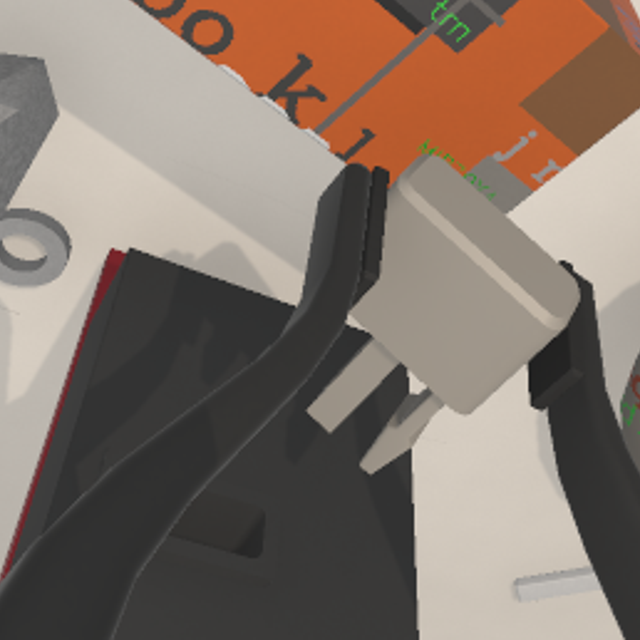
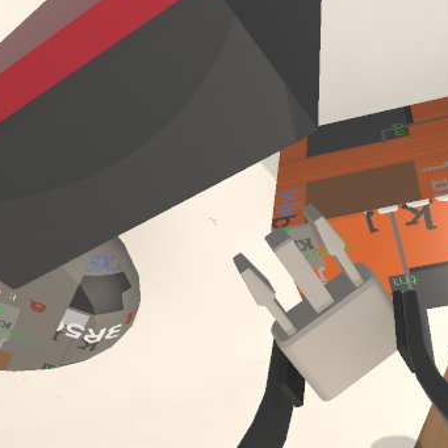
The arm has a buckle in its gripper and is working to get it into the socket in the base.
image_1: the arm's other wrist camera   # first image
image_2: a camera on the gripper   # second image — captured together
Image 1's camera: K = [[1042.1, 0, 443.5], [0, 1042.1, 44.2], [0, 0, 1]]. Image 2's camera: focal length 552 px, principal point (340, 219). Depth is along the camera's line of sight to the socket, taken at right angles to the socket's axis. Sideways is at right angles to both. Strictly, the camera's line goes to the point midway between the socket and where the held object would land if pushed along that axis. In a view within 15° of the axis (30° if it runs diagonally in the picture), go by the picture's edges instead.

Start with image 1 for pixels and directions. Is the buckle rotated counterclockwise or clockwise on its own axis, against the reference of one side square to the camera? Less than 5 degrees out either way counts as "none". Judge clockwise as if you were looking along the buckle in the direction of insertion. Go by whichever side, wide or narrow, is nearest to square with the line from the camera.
none
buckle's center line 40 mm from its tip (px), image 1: (492, 236)
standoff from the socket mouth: 26.5 mm
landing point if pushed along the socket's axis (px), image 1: (251, 519)

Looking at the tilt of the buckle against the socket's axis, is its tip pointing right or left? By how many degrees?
left, 6 degrees

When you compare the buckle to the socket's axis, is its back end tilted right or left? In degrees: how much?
right, 6 degrees
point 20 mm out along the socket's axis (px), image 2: (297, 203)

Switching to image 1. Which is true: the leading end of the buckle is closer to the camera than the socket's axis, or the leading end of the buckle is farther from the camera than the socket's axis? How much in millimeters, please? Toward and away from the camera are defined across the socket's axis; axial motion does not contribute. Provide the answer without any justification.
farther, 5.3 mm
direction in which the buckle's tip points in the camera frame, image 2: [-0.45, -0.74, -0.49]
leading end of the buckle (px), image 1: (330, 406)

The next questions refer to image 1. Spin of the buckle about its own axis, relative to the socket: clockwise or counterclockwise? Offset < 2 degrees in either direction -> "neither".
clockwise

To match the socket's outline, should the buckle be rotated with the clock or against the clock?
against
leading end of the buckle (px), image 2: (276, 237)
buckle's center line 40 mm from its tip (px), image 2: (362, 359)
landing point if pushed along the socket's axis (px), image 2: (190, 143)
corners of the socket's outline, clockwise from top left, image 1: (120, 465), (266, 508), (261, 561), (107, 518)
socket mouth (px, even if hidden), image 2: (231, 124)
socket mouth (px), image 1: (190, 513)

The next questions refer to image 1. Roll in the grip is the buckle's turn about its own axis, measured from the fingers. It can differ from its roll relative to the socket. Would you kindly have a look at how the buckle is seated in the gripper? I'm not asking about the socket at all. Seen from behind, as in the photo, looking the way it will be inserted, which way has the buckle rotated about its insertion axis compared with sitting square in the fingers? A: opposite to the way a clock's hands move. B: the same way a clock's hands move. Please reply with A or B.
B

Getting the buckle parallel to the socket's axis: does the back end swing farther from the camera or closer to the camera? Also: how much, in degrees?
farther, 5 degrees

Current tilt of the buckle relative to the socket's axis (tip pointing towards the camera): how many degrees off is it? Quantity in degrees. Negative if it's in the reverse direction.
-5
